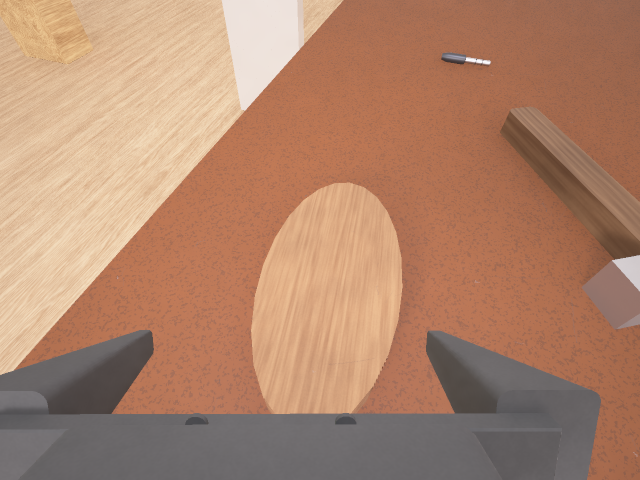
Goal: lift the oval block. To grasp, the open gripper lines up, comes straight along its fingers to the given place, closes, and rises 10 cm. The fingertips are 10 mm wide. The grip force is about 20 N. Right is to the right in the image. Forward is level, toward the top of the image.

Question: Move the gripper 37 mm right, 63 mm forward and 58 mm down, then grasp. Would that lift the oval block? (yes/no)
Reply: no

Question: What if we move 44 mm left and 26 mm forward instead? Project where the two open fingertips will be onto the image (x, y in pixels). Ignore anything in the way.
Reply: (70, 285) and (316, 285)

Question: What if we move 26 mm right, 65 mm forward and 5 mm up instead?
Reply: (240, 213) and (455, 214)
